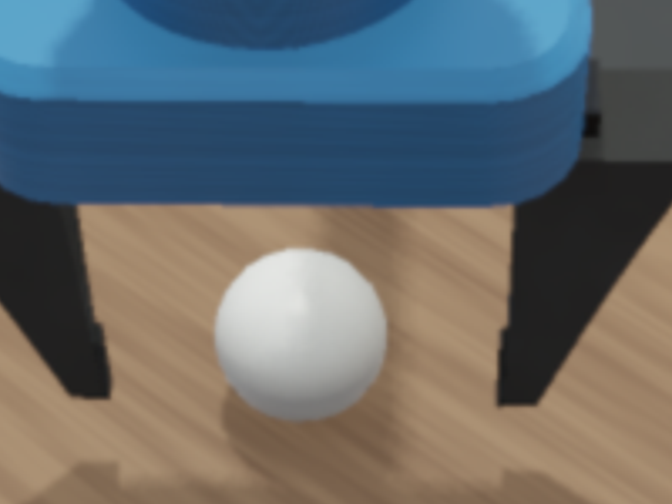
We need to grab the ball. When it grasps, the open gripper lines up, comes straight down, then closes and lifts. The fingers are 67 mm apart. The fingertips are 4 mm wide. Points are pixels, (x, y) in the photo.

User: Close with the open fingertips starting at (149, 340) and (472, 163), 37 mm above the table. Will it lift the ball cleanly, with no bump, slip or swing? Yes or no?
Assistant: No
